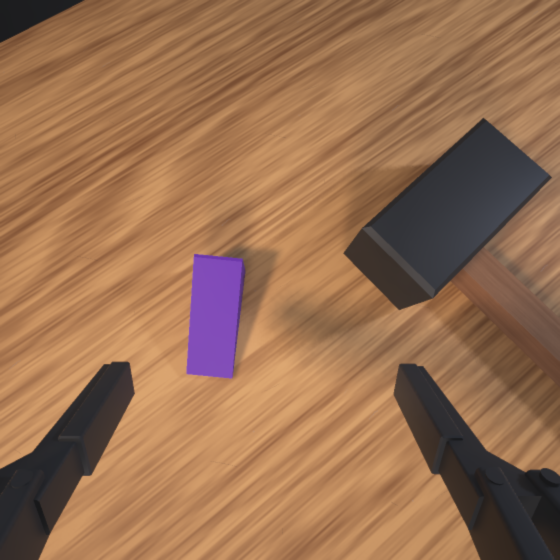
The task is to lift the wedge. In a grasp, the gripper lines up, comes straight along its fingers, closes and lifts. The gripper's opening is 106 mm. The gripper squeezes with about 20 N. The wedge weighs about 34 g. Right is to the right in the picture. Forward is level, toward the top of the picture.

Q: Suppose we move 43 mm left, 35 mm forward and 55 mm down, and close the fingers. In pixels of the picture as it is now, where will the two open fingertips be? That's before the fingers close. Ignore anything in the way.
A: (99, 309) and (284, 311)

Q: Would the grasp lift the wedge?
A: No

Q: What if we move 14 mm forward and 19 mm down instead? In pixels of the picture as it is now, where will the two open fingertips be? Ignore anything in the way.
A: (151, 344) and (378, 346)

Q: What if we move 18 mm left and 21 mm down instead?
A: (111, 375) and (341, 376)

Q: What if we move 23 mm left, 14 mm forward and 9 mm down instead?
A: (88, 343) and (333, 345)
